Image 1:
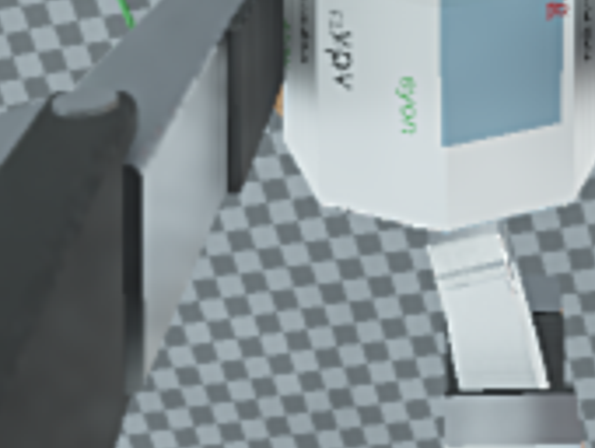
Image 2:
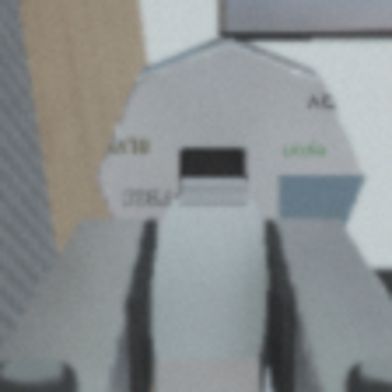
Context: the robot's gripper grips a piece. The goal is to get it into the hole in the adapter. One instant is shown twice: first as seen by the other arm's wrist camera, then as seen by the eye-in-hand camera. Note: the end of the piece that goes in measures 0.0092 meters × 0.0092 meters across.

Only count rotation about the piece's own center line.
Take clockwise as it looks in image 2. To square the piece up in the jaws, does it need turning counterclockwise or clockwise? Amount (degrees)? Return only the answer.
0 degrees
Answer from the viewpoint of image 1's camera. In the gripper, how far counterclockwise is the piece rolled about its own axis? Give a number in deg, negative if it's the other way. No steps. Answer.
0
